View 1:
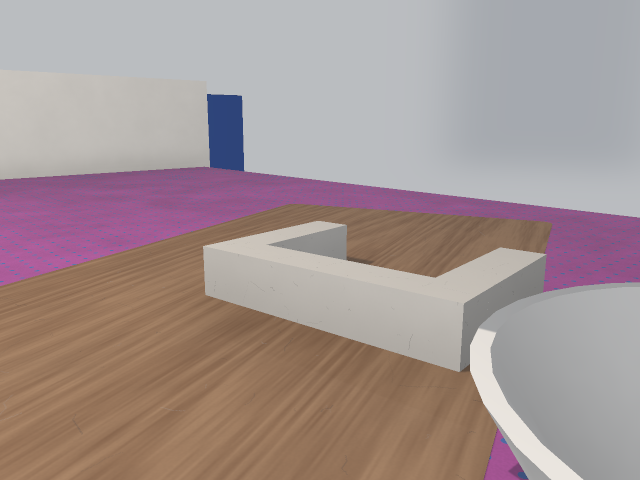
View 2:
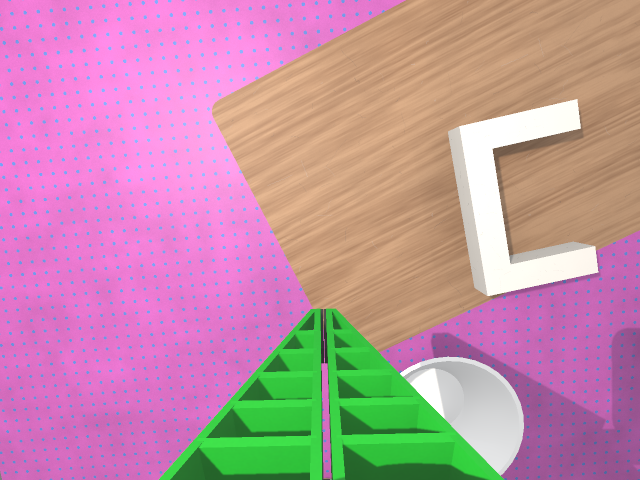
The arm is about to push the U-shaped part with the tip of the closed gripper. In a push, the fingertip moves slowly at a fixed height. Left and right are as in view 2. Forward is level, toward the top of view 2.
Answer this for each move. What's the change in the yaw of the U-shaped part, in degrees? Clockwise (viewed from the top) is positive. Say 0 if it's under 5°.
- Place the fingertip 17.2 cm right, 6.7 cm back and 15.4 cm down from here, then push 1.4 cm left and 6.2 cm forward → 0
